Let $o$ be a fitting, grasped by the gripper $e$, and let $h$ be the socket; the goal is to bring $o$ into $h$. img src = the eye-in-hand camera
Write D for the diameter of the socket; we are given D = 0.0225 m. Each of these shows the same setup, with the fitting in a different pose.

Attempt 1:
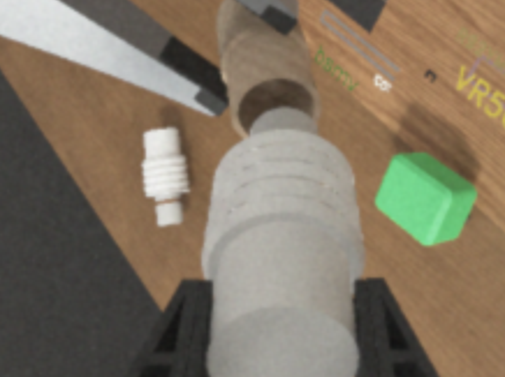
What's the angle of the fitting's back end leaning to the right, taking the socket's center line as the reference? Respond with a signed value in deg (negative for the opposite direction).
-7
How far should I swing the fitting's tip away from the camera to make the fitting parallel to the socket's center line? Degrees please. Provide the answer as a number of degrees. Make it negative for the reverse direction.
-5
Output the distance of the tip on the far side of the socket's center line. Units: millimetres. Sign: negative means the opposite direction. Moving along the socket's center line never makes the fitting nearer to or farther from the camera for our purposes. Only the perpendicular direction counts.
+2.9
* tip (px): [284, 136]

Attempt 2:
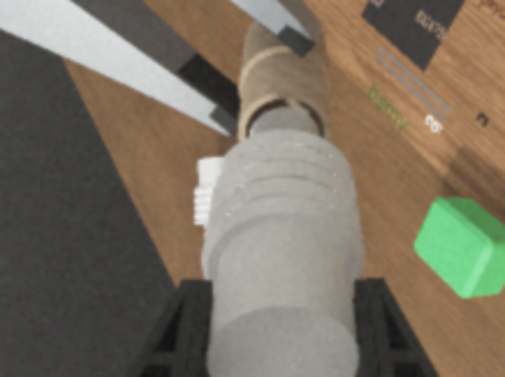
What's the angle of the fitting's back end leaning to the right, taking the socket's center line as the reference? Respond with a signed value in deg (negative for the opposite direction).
0
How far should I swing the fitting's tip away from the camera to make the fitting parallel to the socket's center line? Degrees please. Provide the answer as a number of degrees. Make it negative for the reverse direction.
0
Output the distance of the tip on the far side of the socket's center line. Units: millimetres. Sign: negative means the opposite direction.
0.0
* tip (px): [284, 136]

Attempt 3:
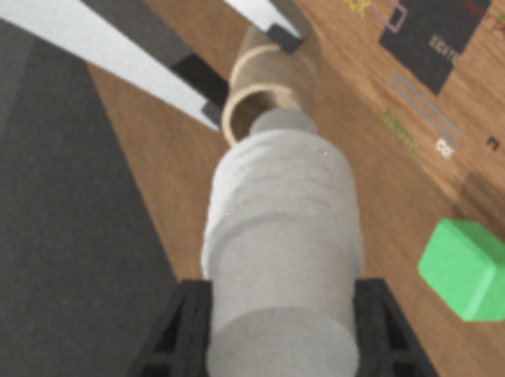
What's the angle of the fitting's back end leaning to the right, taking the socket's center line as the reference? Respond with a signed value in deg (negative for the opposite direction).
+4
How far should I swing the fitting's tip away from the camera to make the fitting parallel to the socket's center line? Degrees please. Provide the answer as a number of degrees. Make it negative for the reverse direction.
+3
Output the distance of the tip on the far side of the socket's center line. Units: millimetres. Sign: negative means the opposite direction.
-1.3
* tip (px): [284, 136]
